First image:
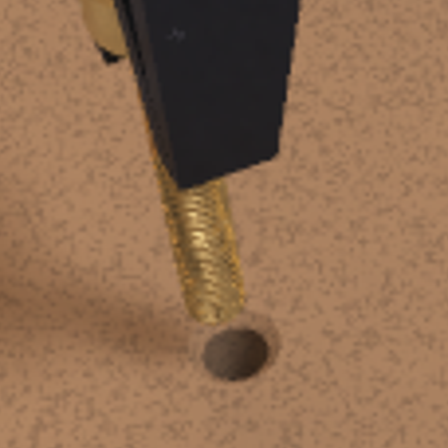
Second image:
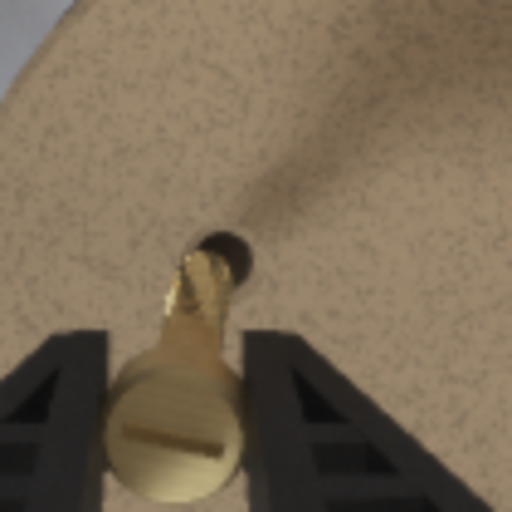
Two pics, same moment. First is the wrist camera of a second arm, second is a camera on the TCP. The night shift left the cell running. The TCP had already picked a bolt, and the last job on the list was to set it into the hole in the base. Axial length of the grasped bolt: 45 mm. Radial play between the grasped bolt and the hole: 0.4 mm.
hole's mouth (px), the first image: (234, 345)
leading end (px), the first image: (215, 301)
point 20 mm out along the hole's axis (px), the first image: (205, 215)
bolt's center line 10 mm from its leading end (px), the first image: (203, 238)
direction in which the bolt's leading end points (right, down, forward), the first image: [-0.01, 0.50, 0.87]
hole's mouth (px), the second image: (223, 264)
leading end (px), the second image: (203, 278)
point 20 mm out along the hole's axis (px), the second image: (229, 317)
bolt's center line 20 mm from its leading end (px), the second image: (192, 336)
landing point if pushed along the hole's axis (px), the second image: (201, 251)
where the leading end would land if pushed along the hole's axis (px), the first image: (230, 367)

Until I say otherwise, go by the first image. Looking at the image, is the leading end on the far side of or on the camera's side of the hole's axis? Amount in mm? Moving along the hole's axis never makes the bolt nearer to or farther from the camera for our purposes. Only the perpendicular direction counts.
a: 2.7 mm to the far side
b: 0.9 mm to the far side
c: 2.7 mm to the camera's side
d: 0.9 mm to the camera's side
c

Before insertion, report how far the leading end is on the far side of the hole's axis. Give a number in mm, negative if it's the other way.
-2.7

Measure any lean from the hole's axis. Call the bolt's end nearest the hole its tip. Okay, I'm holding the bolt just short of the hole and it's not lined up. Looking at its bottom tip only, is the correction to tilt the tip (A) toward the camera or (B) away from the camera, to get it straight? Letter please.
A

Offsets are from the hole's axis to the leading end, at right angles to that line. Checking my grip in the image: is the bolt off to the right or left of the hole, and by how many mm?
Left, 0.8 mm

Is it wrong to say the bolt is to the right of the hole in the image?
Yes

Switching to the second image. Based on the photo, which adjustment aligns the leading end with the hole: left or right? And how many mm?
2.4 mm right

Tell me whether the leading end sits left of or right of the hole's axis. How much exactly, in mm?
2.4 mm left
